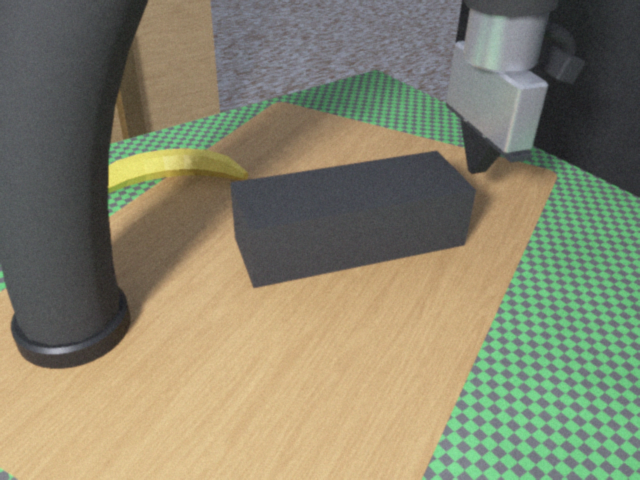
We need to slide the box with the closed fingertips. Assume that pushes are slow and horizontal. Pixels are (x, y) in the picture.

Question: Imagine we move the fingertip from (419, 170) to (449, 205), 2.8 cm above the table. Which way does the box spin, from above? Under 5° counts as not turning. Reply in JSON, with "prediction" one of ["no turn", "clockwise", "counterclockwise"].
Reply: {"prediction": "clockwise"}
